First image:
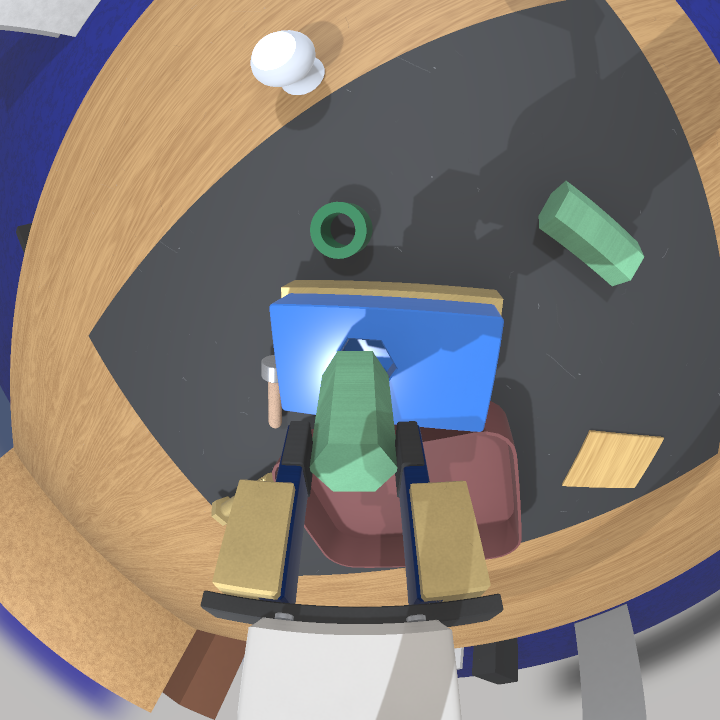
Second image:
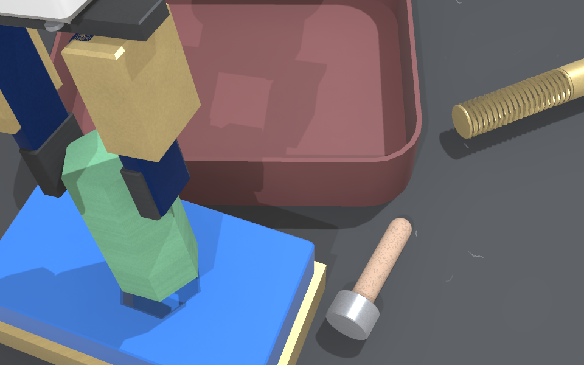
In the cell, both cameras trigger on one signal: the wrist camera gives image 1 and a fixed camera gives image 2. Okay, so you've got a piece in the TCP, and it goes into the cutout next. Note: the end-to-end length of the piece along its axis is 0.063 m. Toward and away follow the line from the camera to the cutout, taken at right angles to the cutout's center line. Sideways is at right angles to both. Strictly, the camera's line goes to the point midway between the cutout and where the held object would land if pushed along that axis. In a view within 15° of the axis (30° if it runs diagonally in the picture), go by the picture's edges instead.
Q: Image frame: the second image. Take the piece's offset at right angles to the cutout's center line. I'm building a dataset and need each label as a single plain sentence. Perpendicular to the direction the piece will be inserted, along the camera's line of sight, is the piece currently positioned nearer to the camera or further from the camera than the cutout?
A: It is positioned nearer to the camera.
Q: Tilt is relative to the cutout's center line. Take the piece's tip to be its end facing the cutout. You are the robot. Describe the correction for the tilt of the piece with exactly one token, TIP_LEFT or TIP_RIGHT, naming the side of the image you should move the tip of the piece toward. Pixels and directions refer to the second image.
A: TIP_LEFT
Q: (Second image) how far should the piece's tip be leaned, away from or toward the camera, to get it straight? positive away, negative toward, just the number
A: +15°
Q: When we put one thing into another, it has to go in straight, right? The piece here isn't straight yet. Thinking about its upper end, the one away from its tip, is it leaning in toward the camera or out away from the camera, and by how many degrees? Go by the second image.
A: Out away from the camera, 15 degrees.
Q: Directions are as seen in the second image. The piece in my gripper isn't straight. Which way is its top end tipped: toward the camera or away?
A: Away from the camera.
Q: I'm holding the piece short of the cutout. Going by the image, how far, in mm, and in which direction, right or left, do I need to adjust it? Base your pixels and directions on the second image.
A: 2.1 mm, left
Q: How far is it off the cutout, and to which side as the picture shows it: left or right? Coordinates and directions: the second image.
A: 2.1 mm to the right
